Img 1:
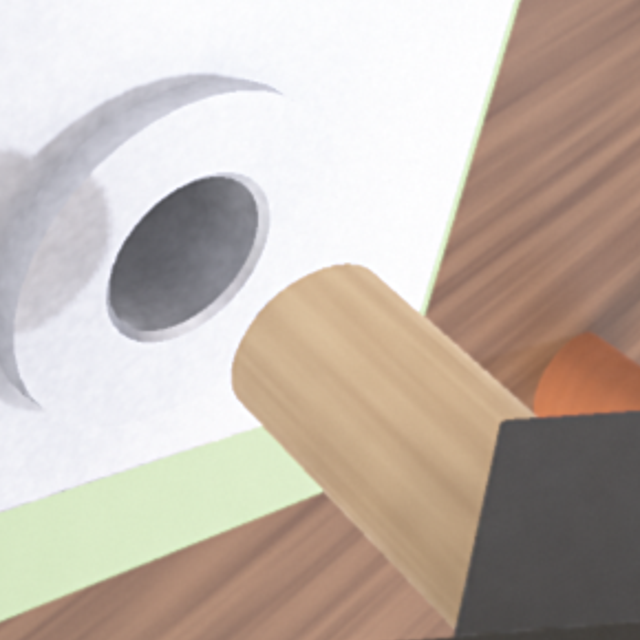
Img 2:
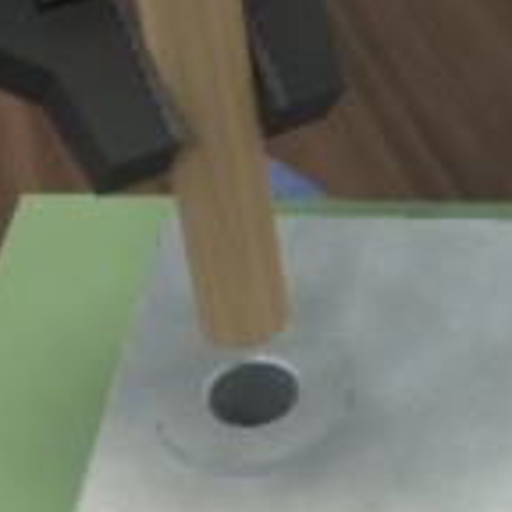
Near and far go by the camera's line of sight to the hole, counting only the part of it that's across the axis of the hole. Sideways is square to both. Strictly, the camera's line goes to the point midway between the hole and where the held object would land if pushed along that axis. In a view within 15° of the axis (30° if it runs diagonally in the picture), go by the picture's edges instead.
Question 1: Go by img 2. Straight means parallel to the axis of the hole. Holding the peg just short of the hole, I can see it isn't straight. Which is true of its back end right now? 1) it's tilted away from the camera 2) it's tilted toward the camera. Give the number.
1
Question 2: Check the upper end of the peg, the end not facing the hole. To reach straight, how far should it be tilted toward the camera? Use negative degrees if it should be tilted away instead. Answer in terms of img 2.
8°
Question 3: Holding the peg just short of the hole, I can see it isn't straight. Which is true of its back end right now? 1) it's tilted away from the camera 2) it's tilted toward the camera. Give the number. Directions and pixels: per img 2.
1
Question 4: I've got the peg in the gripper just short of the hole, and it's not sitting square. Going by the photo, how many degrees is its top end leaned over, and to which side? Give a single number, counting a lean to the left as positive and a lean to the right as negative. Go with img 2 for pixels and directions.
3°
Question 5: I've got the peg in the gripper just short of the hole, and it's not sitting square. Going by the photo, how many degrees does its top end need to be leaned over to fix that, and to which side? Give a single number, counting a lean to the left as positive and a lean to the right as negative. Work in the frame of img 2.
-3°
